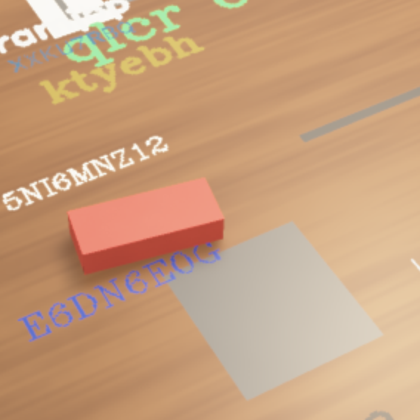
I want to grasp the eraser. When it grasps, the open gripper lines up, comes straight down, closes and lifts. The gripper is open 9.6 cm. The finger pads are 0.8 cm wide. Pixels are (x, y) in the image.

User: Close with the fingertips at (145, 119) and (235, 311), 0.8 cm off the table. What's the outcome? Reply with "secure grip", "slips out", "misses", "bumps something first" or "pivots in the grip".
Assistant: secure grip
